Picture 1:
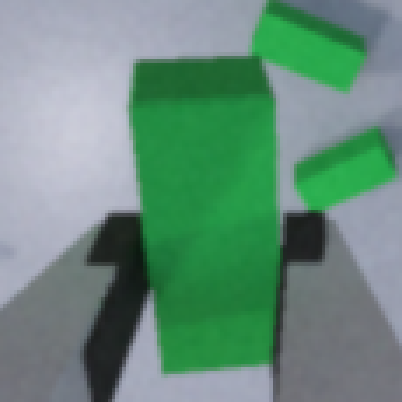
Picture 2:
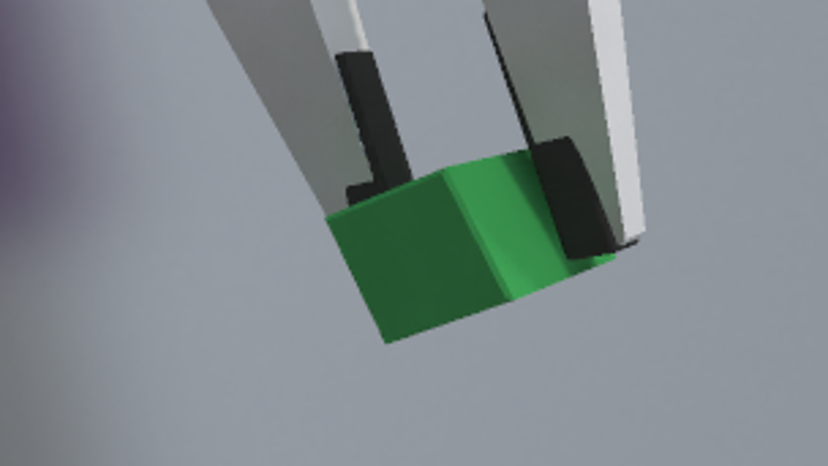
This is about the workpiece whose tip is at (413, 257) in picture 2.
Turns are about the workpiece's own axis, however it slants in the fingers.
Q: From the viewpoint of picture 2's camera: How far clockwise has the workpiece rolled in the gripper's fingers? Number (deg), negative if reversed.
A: -9.4
